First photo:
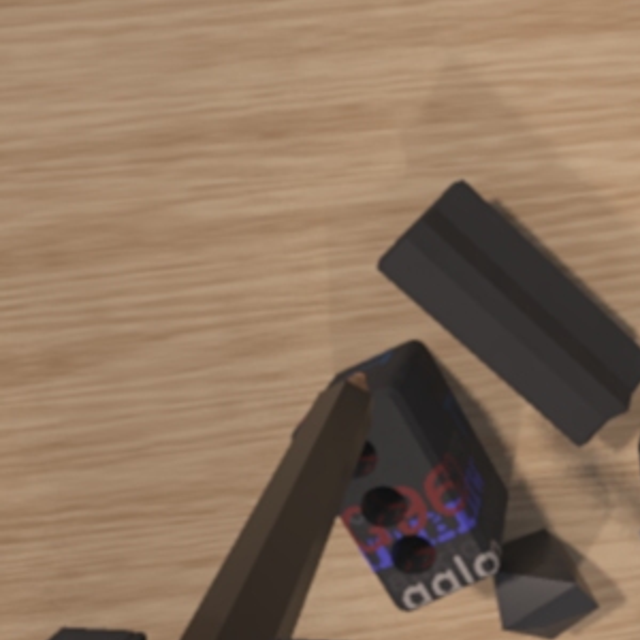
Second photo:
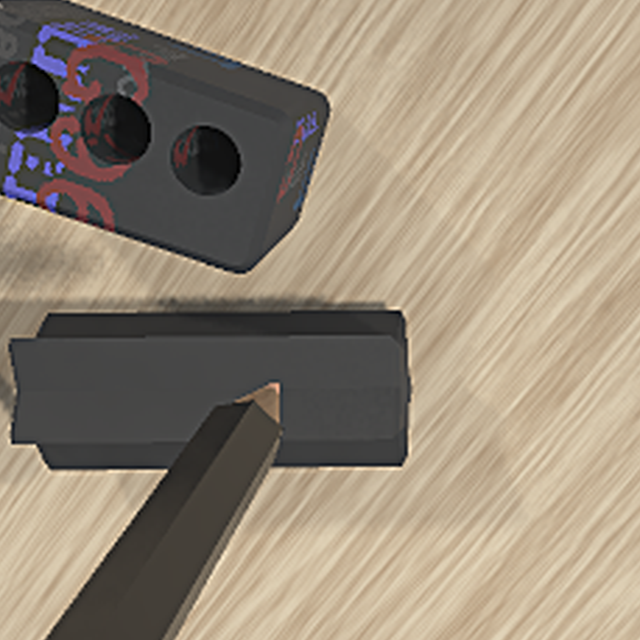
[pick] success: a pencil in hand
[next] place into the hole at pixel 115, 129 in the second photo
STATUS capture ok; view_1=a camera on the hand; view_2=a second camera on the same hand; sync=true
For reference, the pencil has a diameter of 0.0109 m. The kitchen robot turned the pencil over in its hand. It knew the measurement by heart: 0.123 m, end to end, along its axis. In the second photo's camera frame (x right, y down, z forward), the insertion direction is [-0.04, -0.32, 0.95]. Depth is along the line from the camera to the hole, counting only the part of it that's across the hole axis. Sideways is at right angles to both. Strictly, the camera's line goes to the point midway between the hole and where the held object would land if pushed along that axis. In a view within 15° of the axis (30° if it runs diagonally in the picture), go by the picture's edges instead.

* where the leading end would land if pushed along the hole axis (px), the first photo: (389, 333)
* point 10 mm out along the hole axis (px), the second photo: (95, 136)
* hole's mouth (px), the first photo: (383, 506)
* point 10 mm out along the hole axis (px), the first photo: (375, 526)
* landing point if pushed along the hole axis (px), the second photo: (308, 334)

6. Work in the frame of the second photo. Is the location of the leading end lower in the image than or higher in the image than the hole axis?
lower

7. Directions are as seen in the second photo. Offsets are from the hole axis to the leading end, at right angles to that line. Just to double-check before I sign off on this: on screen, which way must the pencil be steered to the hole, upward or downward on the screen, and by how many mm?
Upward, 34.2 mm
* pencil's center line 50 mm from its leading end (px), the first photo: (312, 479)
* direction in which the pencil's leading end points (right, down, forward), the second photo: [0.01, -0.38, 0.93]
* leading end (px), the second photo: (275, 385)
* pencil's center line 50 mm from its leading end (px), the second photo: (173, 545)

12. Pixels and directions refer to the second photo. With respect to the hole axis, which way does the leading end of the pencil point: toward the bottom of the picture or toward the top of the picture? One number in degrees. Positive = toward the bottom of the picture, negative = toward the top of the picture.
-4

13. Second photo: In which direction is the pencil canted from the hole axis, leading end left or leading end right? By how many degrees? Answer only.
right, 2°

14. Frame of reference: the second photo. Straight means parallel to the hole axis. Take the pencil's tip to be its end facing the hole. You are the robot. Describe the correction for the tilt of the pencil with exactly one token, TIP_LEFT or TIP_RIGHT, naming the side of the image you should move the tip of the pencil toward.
TIP_LEFT
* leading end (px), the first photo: (360, 375)
